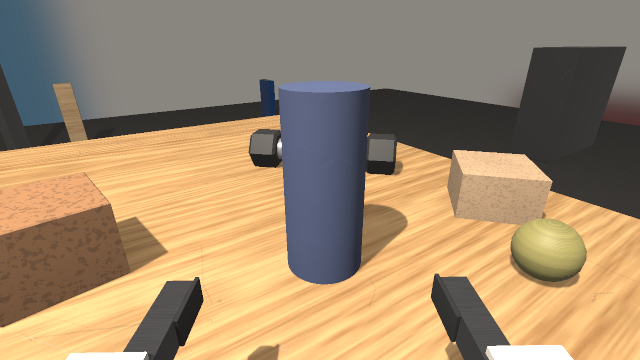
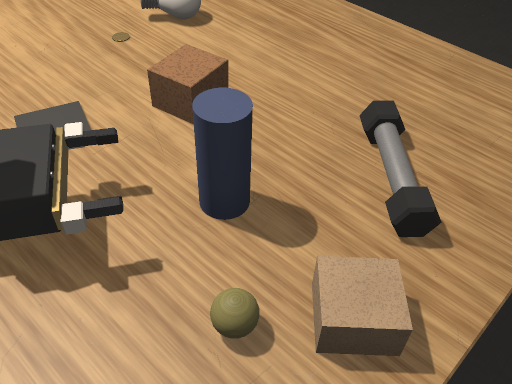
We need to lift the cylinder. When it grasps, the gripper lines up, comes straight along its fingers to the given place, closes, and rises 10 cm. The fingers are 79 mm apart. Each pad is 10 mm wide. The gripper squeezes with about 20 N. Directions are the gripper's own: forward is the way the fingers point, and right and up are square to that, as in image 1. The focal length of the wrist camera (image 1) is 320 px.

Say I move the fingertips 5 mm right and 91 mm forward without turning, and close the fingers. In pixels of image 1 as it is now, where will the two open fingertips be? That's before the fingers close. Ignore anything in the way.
(258, 181) and (389, 180)

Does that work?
Yes.
